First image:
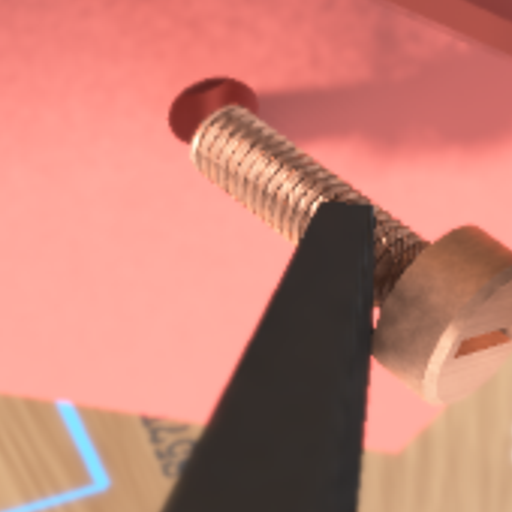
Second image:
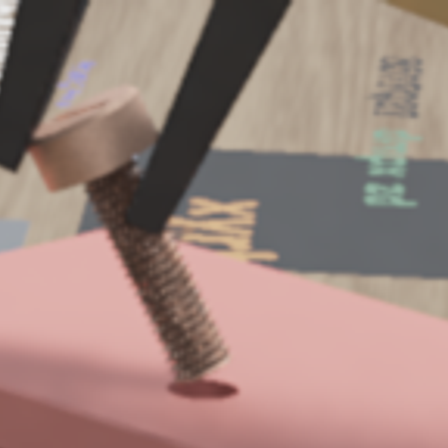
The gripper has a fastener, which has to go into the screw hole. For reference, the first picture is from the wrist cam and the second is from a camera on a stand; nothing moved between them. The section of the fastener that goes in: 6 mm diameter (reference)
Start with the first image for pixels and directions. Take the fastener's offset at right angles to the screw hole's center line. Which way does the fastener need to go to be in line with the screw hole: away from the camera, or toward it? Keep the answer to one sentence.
It needs to go toward the camera.
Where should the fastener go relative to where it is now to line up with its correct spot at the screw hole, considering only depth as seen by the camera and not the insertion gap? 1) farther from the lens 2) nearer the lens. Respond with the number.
2
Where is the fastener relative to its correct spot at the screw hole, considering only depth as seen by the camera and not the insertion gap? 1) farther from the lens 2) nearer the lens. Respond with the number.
1
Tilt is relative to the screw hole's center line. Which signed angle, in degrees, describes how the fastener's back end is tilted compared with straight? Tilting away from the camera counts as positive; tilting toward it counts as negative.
+5°
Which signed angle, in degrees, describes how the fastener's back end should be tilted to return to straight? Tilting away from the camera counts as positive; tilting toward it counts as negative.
-5°
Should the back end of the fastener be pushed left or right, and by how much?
Left, 28°
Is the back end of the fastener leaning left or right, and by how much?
Right, 28°
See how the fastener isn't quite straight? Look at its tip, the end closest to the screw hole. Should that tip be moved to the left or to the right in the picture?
Right
